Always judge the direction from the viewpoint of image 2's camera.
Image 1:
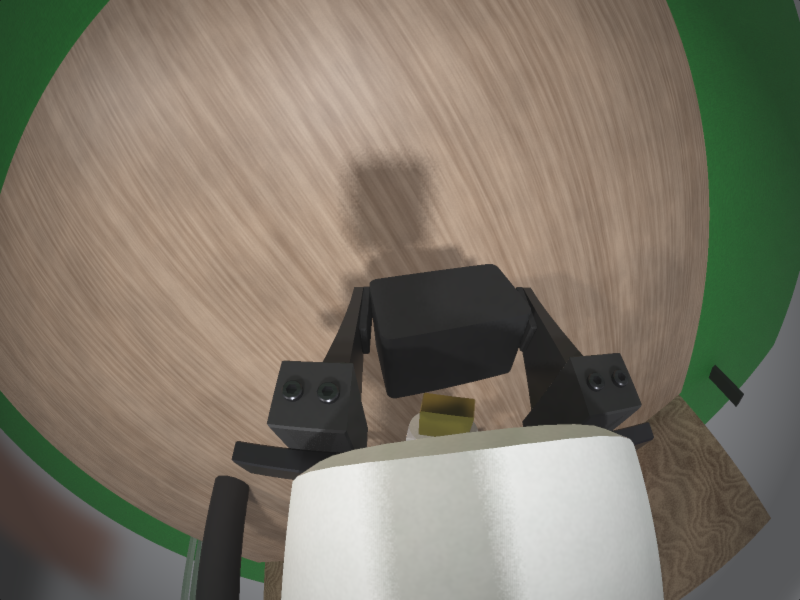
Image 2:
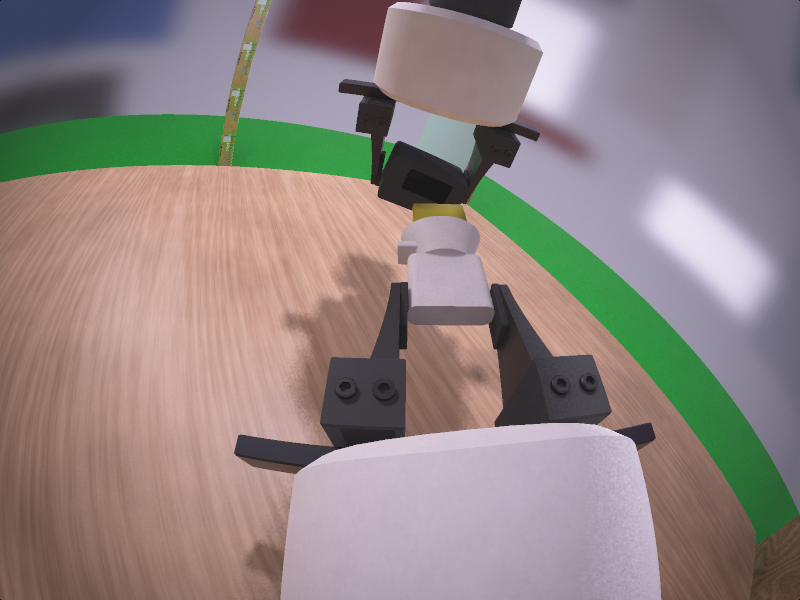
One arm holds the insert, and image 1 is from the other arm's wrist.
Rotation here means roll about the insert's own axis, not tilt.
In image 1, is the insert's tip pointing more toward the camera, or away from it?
toward

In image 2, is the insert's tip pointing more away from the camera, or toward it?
away
